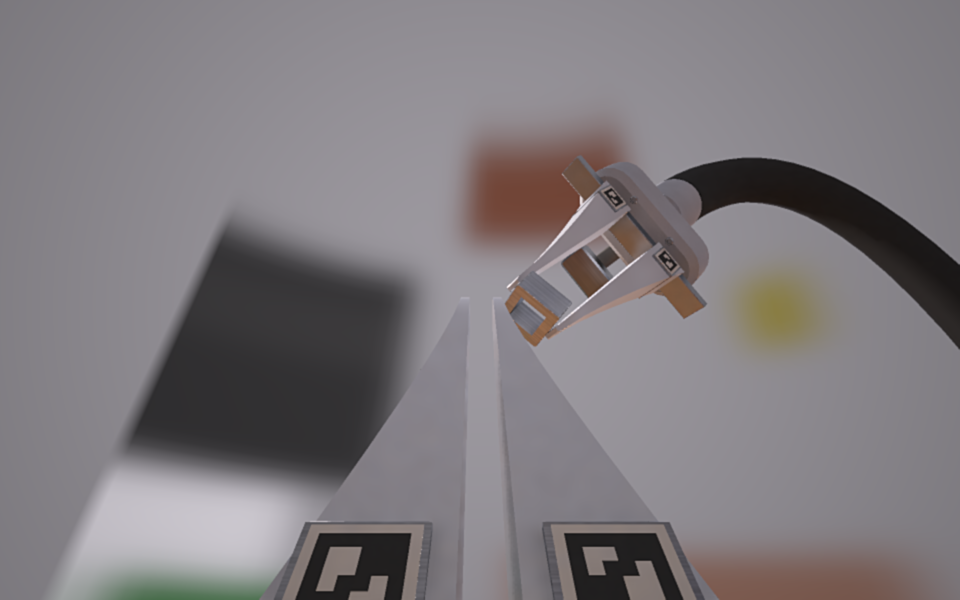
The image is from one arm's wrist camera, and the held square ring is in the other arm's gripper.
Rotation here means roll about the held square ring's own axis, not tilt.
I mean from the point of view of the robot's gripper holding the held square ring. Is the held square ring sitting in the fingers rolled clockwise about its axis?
Yes
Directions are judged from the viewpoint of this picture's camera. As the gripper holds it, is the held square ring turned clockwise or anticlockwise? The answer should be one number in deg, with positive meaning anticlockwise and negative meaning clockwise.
10
